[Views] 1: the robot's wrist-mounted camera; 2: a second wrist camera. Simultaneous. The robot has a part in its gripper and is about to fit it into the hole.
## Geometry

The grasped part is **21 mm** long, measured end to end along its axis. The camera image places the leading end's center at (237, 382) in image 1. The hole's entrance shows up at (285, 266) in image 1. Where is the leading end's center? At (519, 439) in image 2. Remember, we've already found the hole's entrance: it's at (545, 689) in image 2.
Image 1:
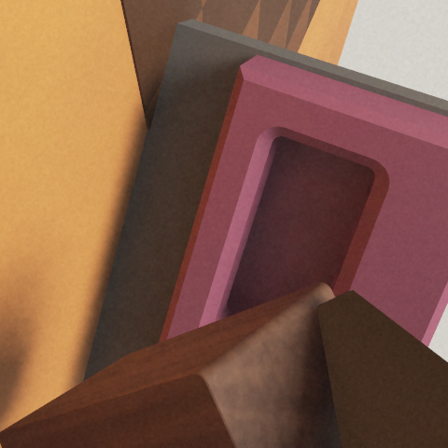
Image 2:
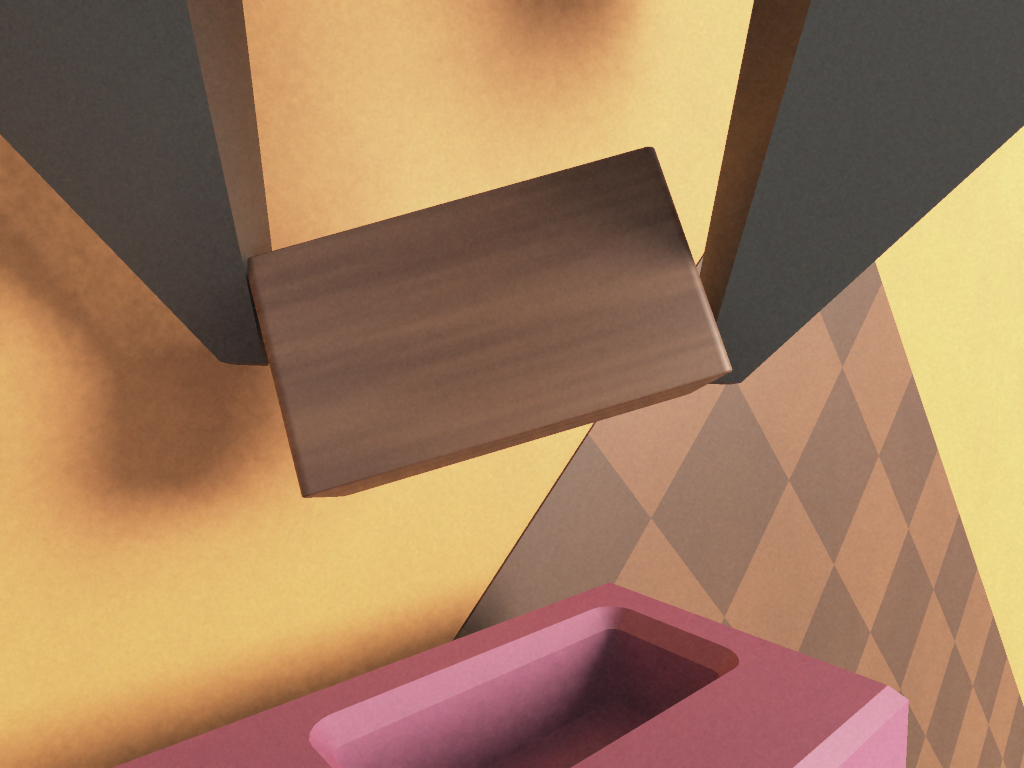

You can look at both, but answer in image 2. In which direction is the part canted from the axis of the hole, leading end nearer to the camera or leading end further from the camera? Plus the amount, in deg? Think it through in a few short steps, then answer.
If it were straight, the part would be seen about 81° from end-on
It's seen about 94° from end-on
Its back end leans 94 - 81 = 13° further from the camera, so its leading end points nearer to the camera
=> nearer, 13°
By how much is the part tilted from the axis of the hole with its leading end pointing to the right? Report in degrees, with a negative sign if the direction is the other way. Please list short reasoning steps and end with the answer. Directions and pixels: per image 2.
Leading end at (519, 439)
20 mm back along its center line: (459, 237)
If it were straight, that would be at (518, 215)
The difference has a component of 62.4 px to the left
At about 10.89 px/mm, that's 62.4 / 10.89 = 5.7 mm
Its back end leans asin(5.7 / 20) = 17° that way, so its leading end points to the right
=> 17
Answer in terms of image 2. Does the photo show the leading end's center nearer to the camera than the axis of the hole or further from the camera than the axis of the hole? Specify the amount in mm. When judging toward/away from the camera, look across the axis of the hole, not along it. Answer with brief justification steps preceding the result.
Image 2: leading end at (519, 439), hole at (545, 689)
Image 1: leading end at (237, 382), hole at (285, 266)
Let g be the gap along the axis, d the offset away from image 2's camera, and s the offset to the right in image 2
s ≈ -2.4 mm
In image 2 it looks 20.7 mm out along the axis: 0.87 g + 0.48 d + 0.01 s = 20.7
In image 1 it looks 14.5 mm out along the axis: 0.48 g - 0.56 d - 0.68 s = 14.5
Solving: g = 24.8 mm, d = -1.7 mm
=> nearer, 1.7 mm
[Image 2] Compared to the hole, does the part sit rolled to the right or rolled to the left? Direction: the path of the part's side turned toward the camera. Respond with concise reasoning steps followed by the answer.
Across its leading end, its midline runs from (323, 497) to (710, 382)
Matched to the hole, that would run from (334, 483) to (644, 409)
So it's rolled about 39° to the left
=> left
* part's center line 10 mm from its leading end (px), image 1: (182, 426)
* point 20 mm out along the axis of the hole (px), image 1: (255, 339)
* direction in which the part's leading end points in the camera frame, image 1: [0.66, -0.12, 0.74]
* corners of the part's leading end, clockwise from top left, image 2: (298, 498), (736, 369), (689, 394), (343, 496)
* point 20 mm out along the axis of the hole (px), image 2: (545, 485)
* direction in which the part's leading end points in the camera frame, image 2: [0.28, 0.95, -0.15]
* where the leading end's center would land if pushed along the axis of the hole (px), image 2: (520, 700)
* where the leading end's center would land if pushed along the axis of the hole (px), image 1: (278, 283)
